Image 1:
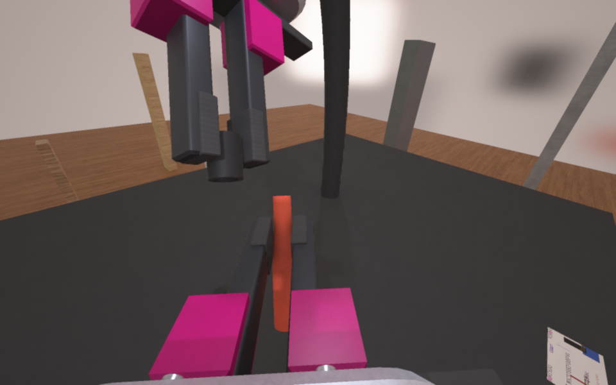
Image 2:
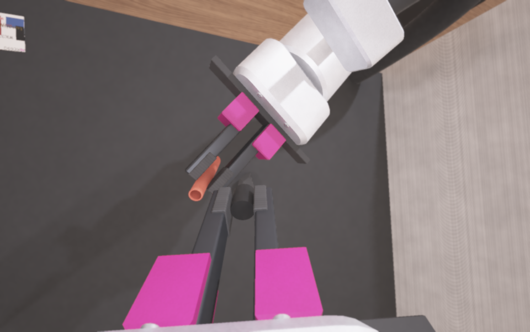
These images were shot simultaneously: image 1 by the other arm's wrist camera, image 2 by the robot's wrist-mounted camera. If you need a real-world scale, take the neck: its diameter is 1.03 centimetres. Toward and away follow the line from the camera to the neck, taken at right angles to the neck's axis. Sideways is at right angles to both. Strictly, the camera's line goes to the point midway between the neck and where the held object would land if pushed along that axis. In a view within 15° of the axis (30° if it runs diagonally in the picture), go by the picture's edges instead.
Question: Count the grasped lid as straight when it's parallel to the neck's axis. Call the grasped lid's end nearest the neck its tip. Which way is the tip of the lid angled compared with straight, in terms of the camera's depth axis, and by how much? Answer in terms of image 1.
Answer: Toward the camera, 4°

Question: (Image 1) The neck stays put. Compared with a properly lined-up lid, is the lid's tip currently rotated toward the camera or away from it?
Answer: The tip is rotated 4° toward the camera.

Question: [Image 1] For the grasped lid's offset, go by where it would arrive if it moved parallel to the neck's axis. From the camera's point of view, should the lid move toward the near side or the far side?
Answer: Toward the far side.

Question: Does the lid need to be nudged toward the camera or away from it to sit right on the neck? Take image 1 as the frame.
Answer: Away from it

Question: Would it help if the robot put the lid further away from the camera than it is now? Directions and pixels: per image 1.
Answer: Yes

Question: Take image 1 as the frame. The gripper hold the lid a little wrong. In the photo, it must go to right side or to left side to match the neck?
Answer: Right side

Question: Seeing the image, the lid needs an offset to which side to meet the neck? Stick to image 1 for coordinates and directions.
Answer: The right
